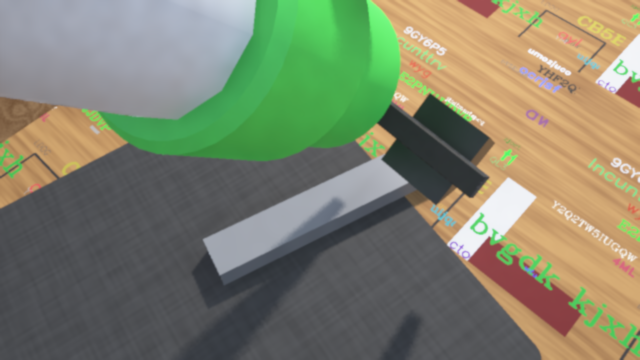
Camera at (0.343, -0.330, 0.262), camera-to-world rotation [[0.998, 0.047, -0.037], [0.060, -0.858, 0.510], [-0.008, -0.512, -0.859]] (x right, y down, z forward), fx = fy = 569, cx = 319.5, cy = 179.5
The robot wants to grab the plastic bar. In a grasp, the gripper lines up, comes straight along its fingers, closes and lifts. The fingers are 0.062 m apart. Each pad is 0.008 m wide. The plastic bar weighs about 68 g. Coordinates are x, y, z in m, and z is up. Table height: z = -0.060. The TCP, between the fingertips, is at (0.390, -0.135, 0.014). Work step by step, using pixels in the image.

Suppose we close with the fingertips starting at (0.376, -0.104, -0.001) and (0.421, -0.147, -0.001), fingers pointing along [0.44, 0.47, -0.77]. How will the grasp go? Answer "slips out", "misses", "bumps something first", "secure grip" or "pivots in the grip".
Open fingertips: (400, 84) and (483, 146)
Their height above the table: 0.059 m
Way in: clear.
Between the pads: nothing. They close 0.052 m short of it.
Answer: misses
